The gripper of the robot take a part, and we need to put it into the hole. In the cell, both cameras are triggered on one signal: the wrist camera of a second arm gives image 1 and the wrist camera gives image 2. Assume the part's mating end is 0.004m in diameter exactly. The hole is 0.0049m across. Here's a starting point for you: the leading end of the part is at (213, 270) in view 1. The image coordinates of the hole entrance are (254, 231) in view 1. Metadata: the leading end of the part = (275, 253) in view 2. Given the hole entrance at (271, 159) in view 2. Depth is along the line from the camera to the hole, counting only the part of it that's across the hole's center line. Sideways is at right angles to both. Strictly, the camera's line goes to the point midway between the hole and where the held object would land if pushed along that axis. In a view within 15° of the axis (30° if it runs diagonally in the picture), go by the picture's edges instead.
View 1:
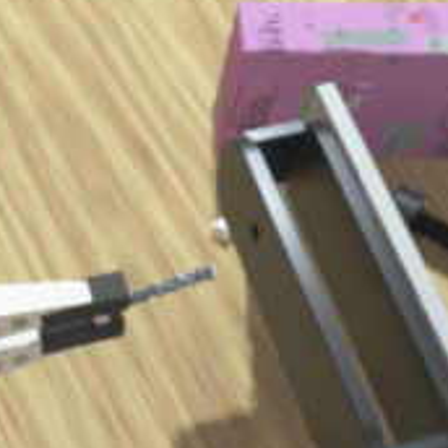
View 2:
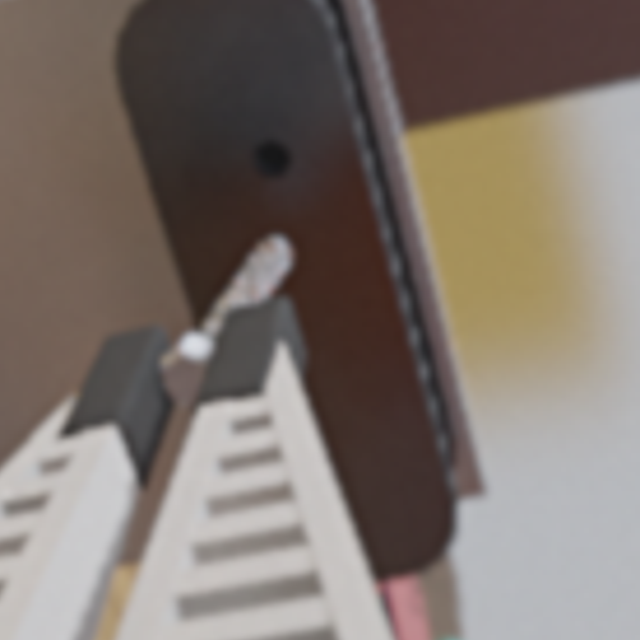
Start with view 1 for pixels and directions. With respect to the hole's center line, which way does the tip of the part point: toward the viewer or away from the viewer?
toward
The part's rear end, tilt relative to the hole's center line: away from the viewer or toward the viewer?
away
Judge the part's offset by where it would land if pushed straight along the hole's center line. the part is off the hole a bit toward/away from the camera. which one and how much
toward, 3.5 mm
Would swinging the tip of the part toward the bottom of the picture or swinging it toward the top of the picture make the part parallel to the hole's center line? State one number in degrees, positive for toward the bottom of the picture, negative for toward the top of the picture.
6
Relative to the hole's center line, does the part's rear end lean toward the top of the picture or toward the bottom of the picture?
down
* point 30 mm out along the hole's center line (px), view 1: (133, 258)
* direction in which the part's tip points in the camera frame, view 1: [0.94, -0.32, -0.07]
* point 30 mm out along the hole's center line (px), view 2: (239, 247)
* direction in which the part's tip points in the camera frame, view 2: [0.16, -0.49, 0.85]
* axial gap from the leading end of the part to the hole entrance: 12.8 mm
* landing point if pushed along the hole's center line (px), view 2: (286, 216)
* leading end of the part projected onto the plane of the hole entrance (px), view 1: (265, 258)
